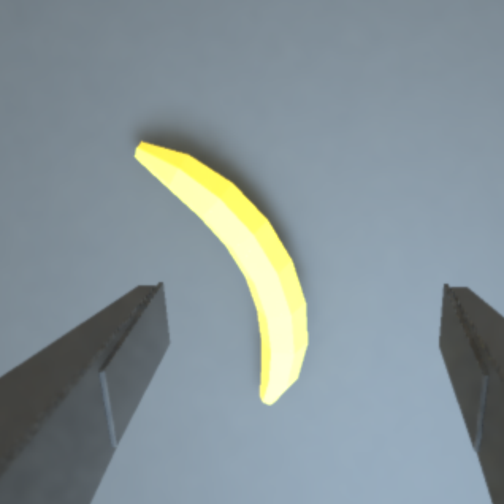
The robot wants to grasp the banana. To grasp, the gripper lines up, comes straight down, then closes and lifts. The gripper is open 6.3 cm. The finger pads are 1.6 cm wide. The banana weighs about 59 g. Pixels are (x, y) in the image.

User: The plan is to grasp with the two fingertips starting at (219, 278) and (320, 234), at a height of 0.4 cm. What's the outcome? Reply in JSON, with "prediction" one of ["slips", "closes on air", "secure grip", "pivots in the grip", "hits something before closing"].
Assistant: {"prediction": "secure grip"}
